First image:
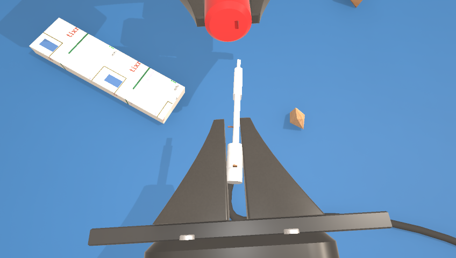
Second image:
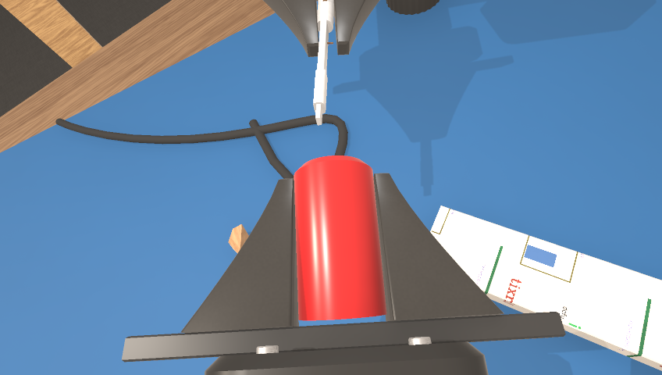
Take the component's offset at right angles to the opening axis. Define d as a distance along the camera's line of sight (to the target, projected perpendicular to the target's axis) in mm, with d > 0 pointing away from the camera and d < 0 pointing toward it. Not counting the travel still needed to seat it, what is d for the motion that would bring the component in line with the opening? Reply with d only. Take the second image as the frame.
-6.8
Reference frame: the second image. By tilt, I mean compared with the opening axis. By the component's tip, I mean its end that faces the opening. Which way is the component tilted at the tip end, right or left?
Left
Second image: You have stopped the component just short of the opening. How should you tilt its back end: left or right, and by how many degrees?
Left, 5.9°
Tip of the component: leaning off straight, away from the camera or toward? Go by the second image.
Toward
